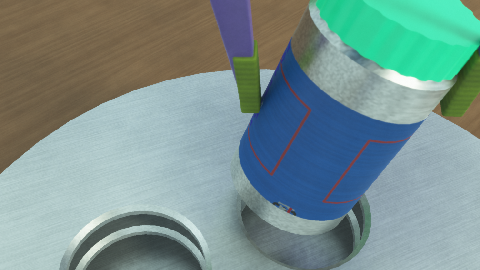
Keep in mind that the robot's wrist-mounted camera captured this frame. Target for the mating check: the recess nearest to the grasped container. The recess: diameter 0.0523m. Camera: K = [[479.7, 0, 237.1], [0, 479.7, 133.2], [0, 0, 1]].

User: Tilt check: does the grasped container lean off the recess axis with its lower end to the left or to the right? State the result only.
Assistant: left
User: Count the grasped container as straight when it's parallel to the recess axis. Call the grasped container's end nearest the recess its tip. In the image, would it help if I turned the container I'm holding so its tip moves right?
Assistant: Yes
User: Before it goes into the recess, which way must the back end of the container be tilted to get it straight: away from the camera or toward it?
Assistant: The back end must be tilted 11.4° toward the camera.
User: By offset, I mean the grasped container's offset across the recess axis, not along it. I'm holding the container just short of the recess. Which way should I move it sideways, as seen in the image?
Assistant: Right.
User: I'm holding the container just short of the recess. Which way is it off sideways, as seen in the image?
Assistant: Left.
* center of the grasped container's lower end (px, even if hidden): (287, 184)
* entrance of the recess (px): (303, 207)
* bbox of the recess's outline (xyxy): [241, 157, 366, 266]
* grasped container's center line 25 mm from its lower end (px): (314, 142)
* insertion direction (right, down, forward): [-0.06, 0.64, 0.76]
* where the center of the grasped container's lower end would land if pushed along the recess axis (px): (283, 199)
